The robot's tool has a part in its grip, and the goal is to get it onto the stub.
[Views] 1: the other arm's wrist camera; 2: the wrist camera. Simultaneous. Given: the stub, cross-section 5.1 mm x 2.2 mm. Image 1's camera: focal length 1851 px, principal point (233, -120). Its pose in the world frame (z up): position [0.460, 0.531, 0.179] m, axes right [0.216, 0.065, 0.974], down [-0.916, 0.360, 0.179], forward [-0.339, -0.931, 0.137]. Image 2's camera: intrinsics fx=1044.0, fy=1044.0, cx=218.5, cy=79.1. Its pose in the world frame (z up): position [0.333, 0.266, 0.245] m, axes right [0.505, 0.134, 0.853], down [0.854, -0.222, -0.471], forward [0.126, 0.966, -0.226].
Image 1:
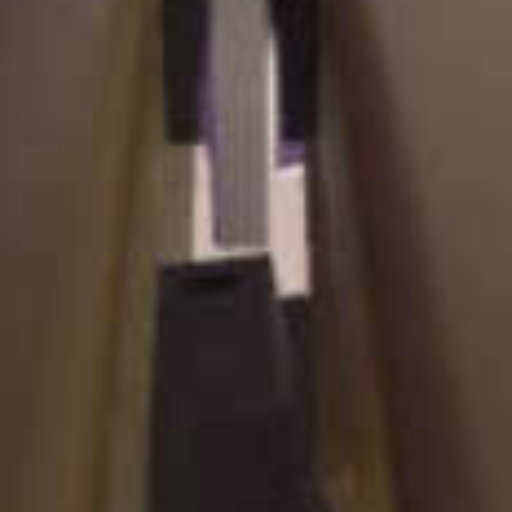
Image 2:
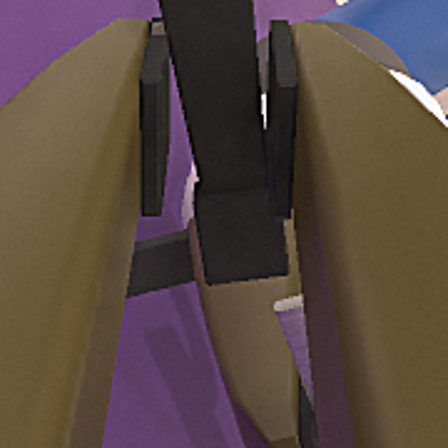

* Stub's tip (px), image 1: (244, 239)
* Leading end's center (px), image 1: (209, 284)
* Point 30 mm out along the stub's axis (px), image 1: (248, 451)
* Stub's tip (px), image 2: (291, 302)
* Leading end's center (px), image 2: (247, 268)
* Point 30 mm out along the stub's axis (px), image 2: (228, 131)
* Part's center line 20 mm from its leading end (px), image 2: (225, 124)
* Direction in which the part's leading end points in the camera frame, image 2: [0.15, 0.96, 0.24]
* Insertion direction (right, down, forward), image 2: [0.30, 0.83, 0.48]
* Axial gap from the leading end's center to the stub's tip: 11.7 mm
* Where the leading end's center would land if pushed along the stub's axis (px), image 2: (272, 331)
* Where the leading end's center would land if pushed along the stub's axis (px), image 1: (205, 195)
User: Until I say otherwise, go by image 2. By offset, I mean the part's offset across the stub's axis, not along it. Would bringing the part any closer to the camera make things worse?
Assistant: Yes
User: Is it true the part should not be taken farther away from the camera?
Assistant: No
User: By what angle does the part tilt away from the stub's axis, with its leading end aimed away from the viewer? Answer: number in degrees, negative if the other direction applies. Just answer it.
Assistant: -14
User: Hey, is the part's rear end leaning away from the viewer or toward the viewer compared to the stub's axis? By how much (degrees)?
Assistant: 14° away
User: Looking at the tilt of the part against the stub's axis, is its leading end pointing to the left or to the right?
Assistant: Left
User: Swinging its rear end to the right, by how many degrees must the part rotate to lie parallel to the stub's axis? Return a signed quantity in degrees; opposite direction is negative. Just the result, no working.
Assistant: -11
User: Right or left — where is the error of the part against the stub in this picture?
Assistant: Left
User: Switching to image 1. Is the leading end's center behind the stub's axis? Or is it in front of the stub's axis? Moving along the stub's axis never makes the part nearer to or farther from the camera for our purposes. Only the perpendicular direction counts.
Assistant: Behind
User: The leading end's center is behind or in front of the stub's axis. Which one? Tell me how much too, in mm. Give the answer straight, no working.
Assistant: 4.8 mm behind
